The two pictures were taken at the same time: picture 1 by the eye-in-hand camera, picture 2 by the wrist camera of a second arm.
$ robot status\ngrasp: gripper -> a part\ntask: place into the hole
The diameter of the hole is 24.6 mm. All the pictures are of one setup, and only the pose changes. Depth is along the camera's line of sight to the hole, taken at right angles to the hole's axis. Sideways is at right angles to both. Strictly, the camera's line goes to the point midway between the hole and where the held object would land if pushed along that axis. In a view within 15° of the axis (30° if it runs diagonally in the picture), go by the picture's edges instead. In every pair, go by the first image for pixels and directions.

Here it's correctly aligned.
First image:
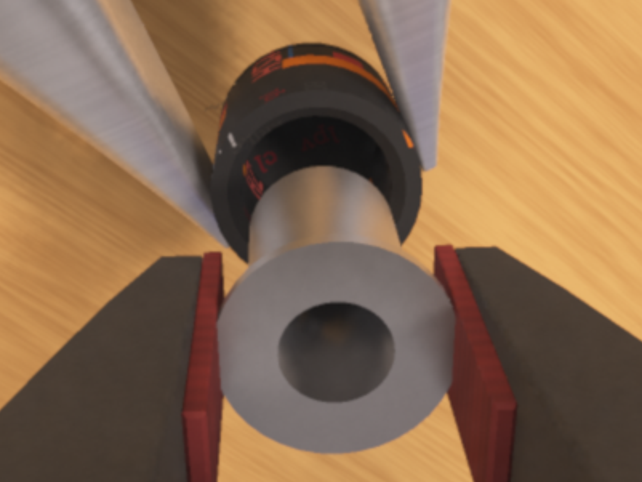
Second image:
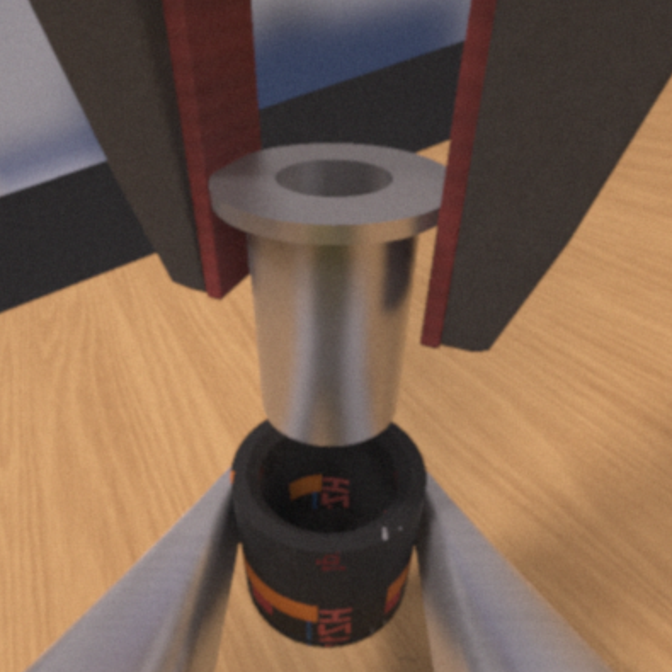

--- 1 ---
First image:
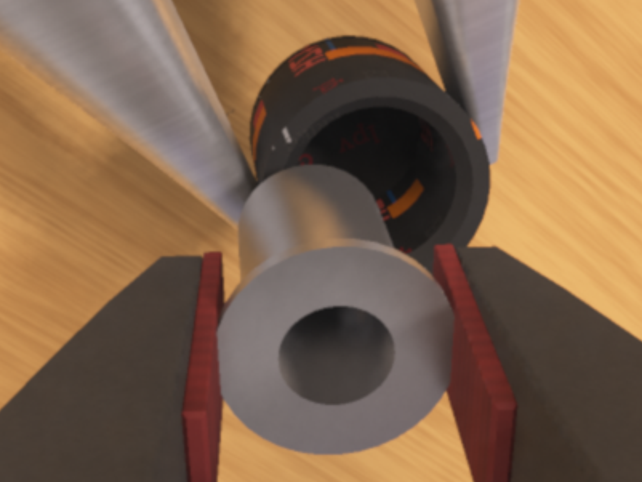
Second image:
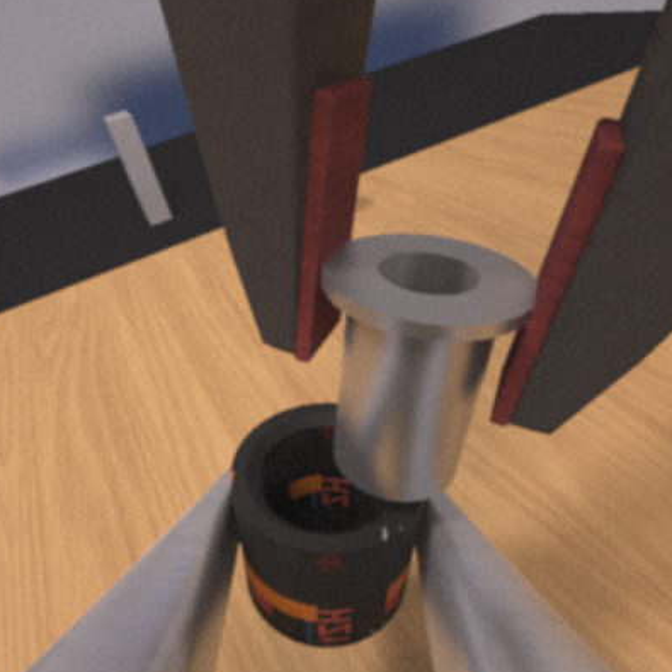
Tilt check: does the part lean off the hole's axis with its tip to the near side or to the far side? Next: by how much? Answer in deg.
2.7° to the near side
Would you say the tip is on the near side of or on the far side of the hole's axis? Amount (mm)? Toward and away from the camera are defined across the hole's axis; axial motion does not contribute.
0 mm

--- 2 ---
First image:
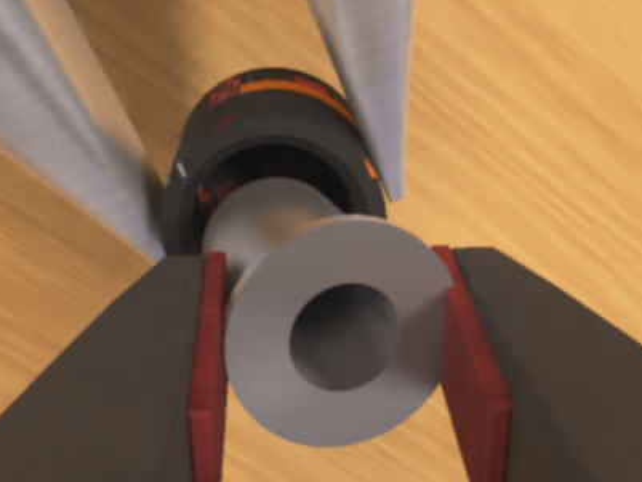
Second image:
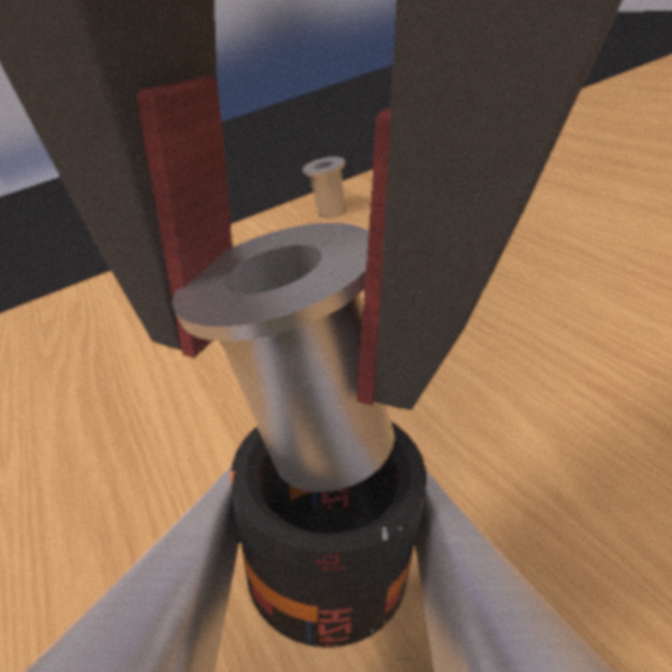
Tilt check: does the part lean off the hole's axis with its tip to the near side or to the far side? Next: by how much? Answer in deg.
4.3° to the far side
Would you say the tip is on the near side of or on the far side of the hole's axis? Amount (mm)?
1 mm to the far side

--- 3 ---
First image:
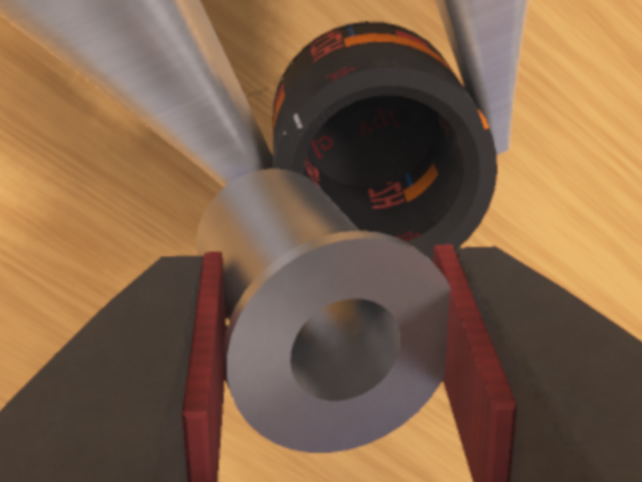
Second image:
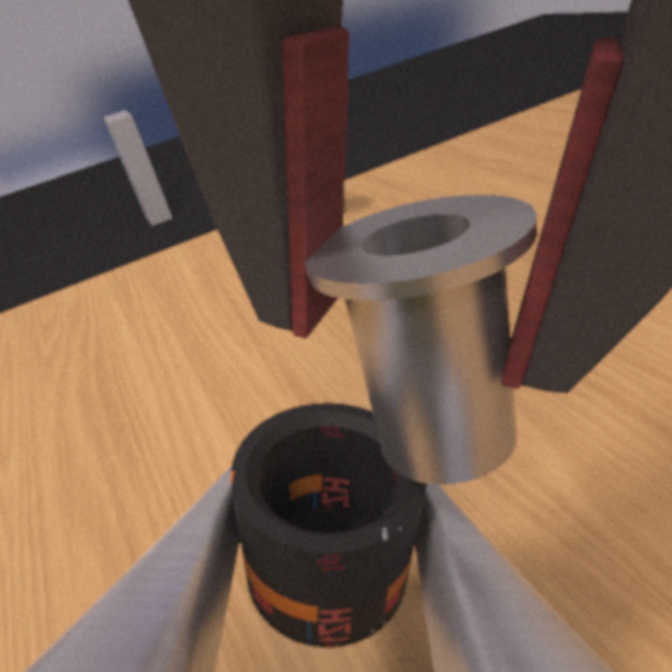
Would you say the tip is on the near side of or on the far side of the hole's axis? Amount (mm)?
3 mm to the far side

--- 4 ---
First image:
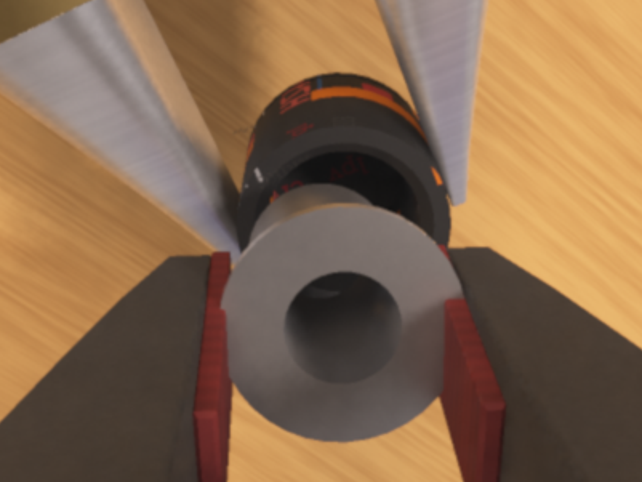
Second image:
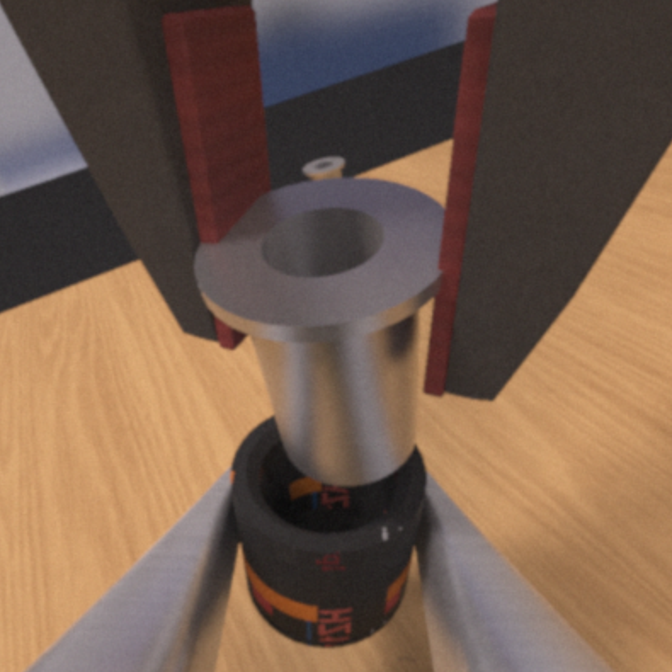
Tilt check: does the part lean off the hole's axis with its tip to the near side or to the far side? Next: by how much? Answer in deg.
10.3° to the far side
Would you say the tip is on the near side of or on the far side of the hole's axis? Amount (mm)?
2 mm to the near side

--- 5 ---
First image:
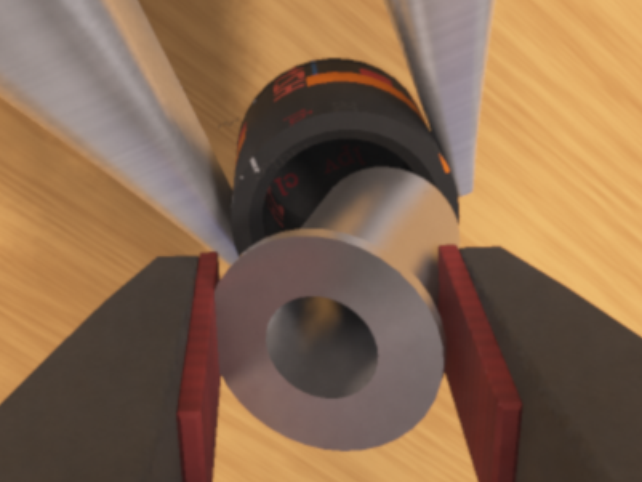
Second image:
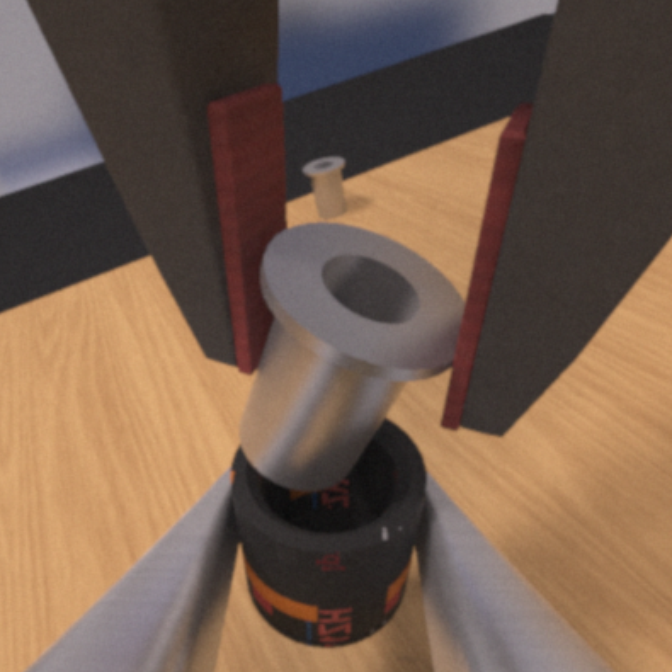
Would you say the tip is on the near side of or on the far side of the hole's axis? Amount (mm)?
2 mm to the far side
